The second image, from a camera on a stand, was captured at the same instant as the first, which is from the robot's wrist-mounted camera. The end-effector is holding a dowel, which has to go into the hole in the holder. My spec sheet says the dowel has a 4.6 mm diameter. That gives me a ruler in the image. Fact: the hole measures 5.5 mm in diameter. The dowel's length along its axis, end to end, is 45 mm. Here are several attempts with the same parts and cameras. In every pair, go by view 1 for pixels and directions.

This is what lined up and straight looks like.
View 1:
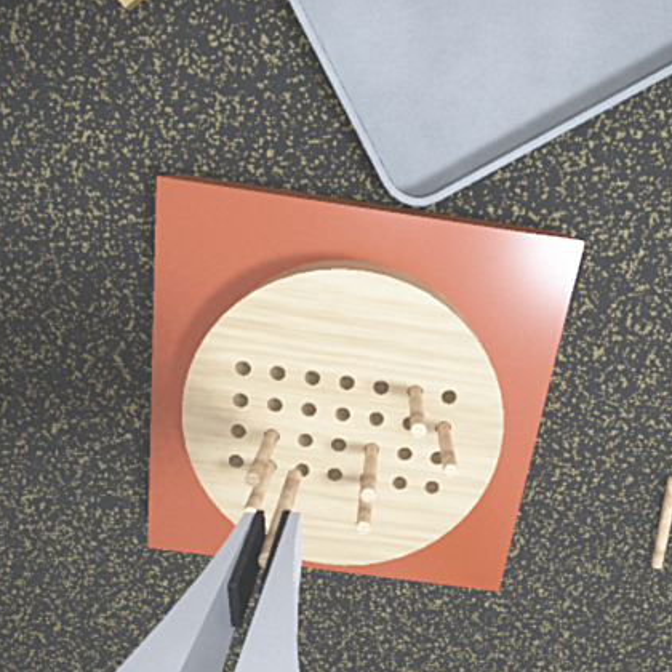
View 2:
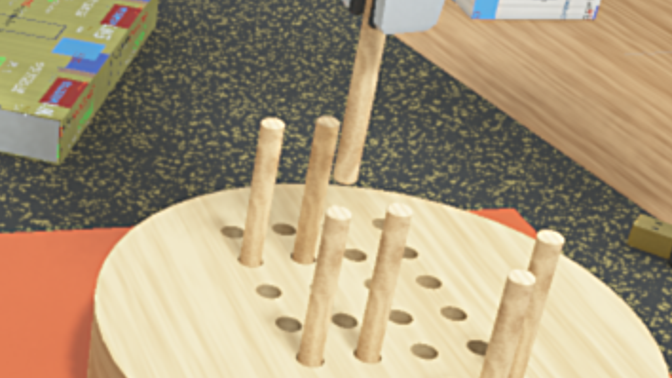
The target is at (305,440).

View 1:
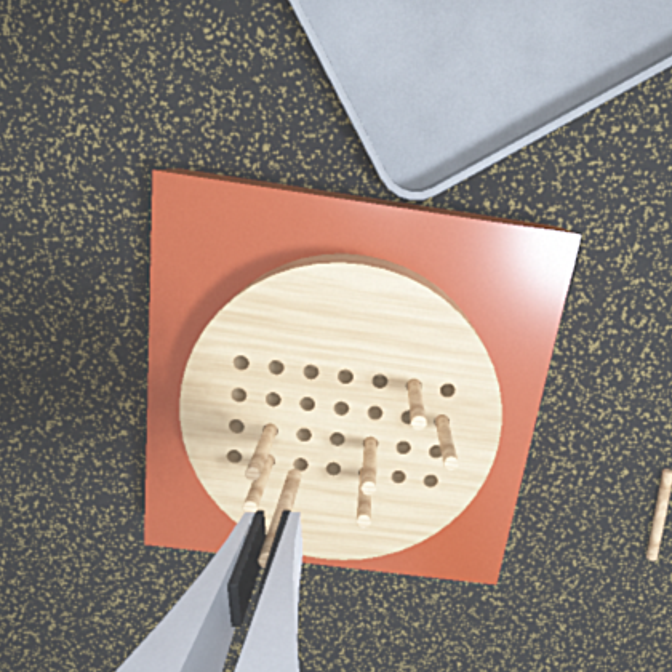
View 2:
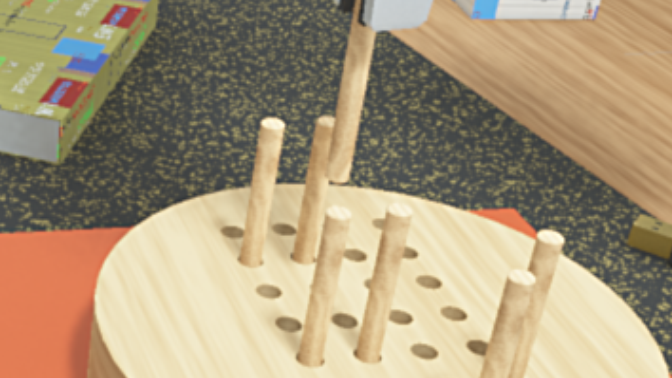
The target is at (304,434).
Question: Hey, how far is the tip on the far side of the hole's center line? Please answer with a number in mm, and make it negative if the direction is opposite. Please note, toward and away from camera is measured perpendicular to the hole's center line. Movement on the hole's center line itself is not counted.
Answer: +1.8
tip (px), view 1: (294,475)
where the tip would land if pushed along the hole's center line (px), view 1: (304,439)
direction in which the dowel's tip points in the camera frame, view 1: [0.00, -0.33, 0.94]

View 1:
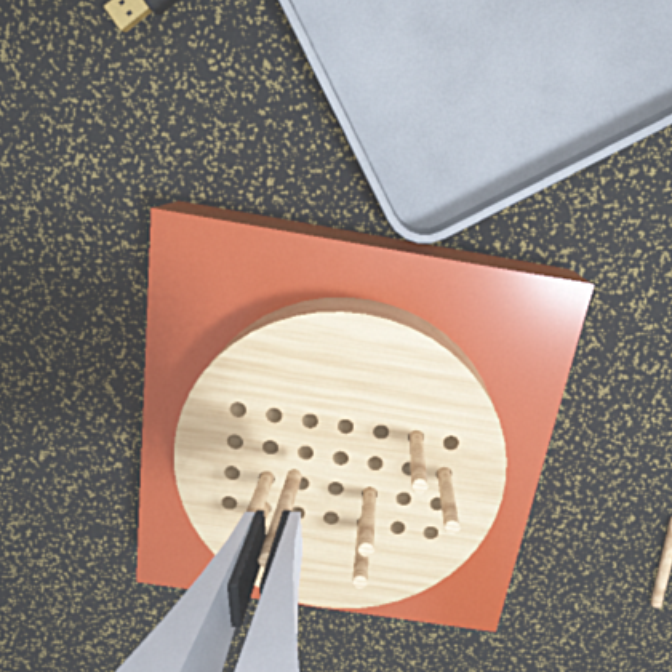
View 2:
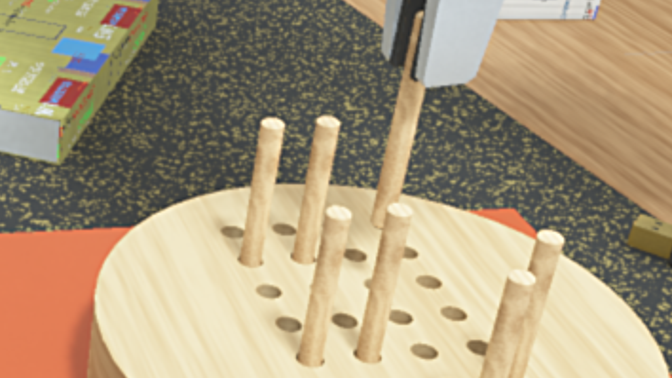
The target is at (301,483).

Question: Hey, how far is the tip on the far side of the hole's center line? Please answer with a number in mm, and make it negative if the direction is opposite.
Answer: -10.5
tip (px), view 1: (294,475)
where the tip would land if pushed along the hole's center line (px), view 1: (300,454)
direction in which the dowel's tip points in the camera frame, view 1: [0.00, -0.33, 0.94]

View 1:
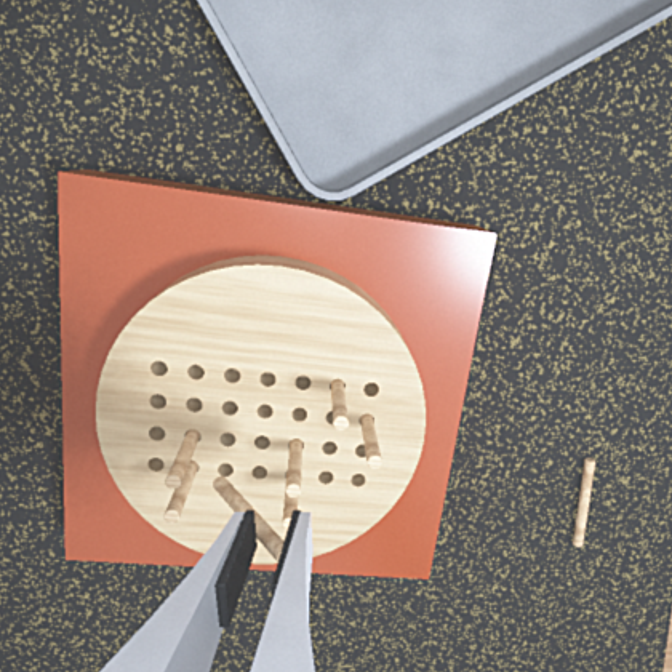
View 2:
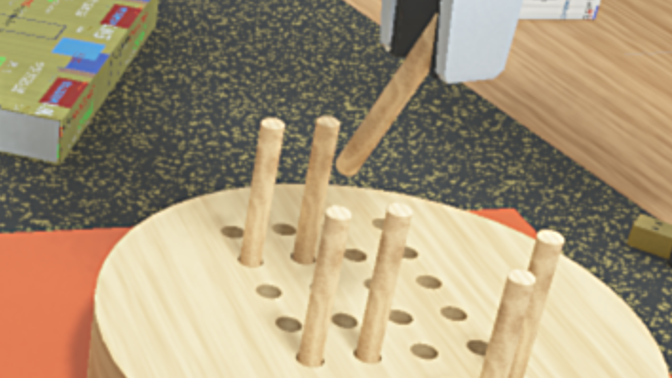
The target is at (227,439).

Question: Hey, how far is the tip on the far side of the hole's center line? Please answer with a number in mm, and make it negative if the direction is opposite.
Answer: +0.5
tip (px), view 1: (219,482)
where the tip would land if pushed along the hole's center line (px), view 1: (231,442)
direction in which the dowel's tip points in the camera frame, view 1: [-0.58, -0.29, 0.77]

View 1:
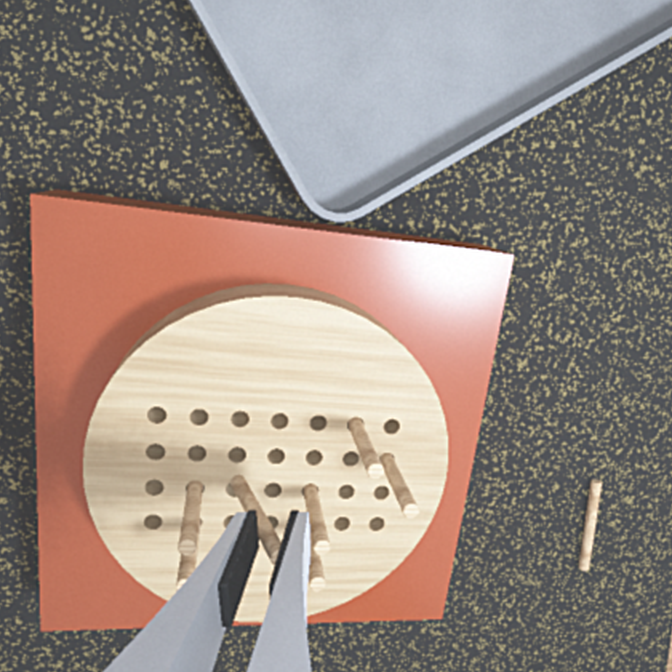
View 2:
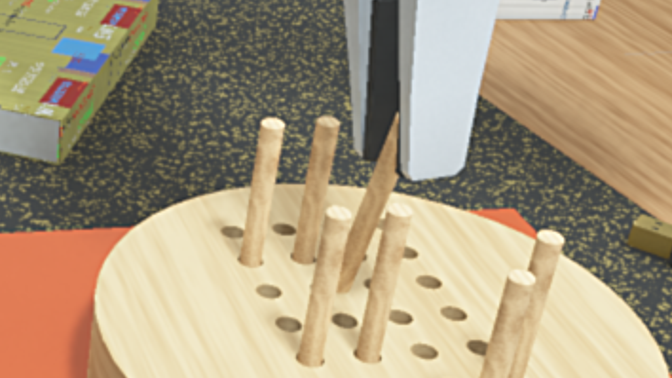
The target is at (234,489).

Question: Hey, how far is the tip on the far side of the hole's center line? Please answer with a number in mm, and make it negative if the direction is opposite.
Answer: -3.1
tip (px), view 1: (237,481)
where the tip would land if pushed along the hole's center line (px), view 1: (237,480)
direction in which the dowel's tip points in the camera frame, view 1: [-0.44, -0.29, 0.85]
